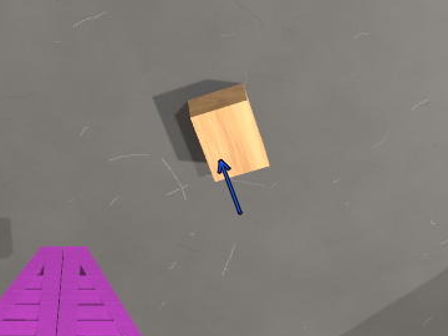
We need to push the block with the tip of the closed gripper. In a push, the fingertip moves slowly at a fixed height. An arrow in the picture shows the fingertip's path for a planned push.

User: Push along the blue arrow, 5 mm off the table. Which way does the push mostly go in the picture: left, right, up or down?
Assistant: up

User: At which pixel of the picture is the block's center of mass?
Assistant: (228, 133)

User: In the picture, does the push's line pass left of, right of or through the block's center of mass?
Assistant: Left of it

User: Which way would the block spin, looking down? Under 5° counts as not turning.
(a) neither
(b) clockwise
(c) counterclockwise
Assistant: b
